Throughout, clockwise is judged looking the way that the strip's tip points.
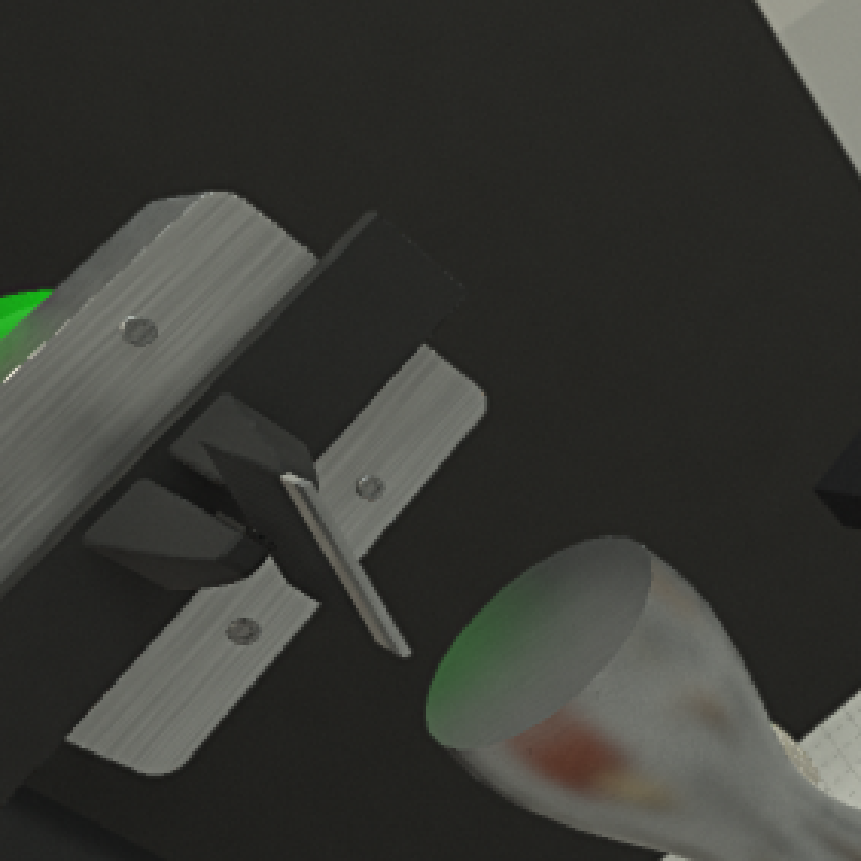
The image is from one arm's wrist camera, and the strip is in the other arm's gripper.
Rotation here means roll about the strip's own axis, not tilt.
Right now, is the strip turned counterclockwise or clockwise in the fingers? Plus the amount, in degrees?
counterclockwise, 26 degrees
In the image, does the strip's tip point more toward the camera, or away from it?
toward
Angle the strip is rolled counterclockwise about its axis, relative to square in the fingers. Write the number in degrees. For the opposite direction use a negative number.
26
